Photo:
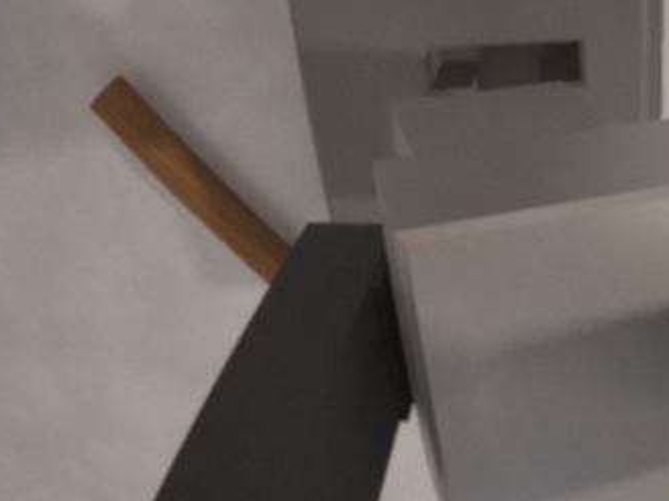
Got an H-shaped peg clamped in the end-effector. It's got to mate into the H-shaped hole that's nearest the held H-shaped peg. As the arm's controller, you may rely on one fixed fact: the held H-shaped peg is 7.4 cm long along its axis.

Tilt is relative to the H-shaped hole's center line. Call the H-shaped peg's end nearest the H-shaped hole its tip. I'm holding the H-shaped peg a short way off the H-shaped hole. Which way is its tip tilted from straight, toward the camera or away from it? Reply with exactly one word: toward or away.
away

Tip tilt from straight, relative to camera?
10° away from the camera.

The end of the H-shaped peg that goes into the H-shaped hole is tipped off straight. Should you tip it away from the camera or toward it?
toward

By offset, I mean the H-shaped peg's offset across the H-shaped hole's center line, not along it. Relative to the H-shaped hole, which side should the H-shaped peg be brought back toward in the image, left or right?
Right

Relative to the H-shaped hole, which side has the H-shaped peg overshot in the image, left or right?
Left

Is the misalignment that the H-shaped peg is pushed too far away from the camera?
Yes

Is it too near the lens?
No

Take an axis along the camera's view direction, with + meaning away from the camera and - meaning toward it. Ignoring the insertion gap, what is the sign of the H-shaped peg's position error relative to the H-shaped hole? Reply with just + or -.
+

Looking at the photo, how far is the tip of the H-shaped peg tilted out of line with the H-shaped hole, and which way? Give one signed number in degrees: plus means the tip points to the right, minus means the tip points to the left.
-16°

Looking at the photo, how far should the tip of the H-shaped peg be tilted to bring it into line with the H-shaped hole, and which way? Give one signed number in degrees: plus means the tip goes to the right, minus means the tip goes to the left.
16°
